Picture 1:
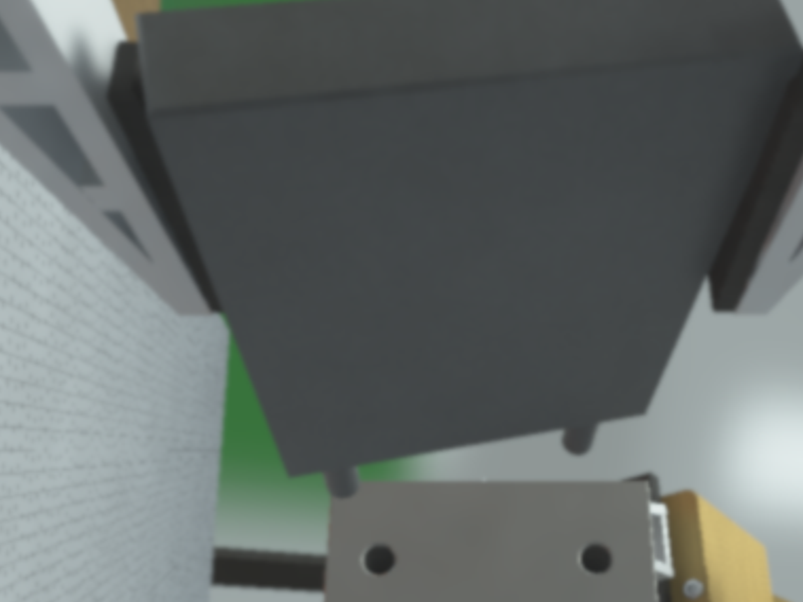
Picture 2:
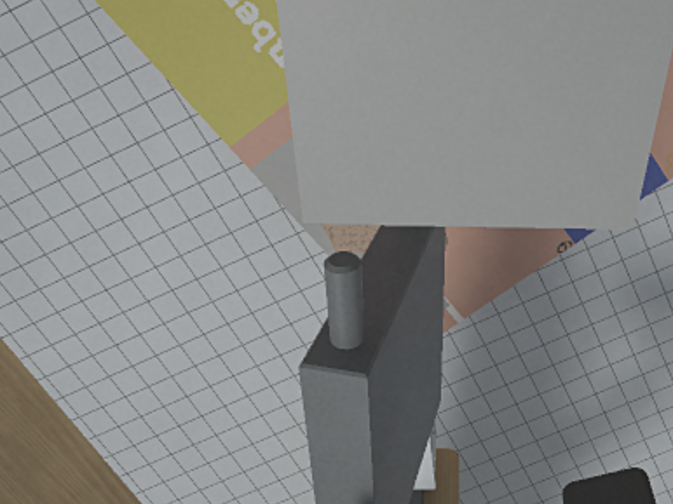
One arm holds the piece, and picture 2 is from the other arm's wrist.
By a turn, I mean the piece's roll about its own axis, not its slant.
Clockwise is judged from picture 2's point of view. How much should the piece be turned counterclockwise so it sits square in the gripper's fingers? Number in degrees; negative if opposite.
12
